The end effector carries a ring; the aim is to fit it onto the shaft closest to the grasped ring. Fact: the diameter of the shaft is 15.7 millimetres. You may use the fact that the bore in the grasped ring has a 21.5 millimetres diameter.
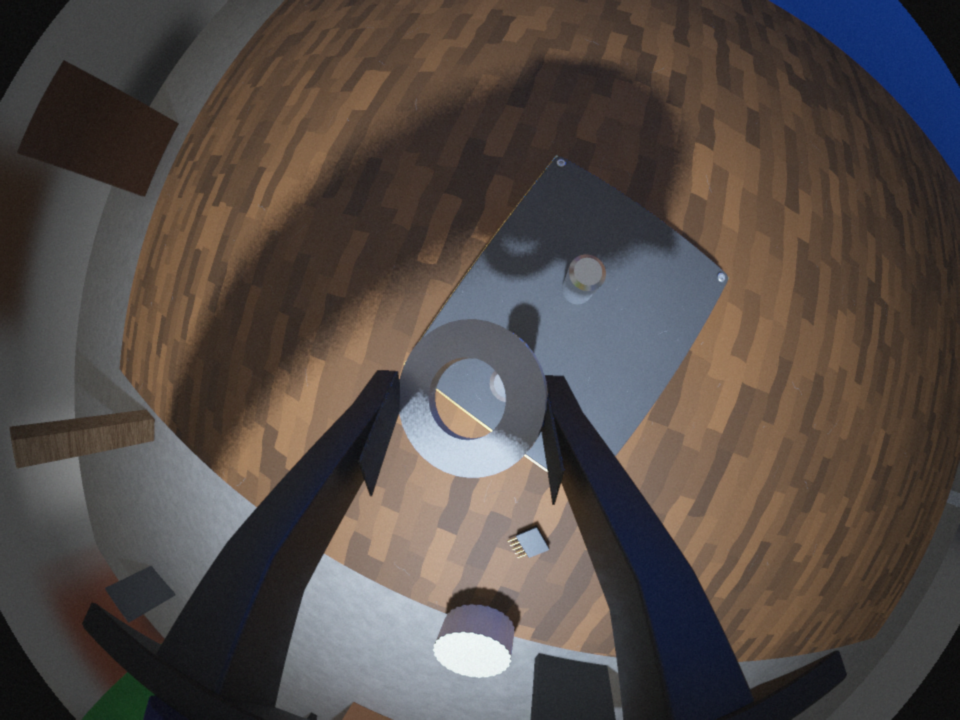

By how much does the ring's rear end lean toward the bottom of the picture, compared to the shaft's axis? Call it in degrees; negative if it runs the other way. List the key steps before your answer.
Leading end at (471, 398)
10 mm back along its center line: (456, 400)
If it were straight, that would be at (463, 403)
The difference has a component of 3.3 px toward the top of the picture
At about 4.13 px/mm, that's 3.3 / 4.13 = 0.8 mm
Its rear end leans asin(0.8 / 10) = 5° that way, so its leading end points toward the bottom of the picture
Answer: -5
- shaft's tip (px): (508, 383)
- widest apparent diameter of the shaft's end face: 29 px
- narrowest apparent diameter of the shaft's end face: 29 px
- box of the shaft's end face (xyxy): [493, 369, 523, 398]
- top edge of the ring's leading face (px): (473, 321)
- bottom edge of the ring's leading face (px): (469, 473)
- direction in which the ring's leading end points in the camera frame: [0.33, 0.08, 0.94]
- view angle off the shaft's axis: 7 degrees
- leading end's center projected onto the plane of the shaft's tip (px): (493, 383)
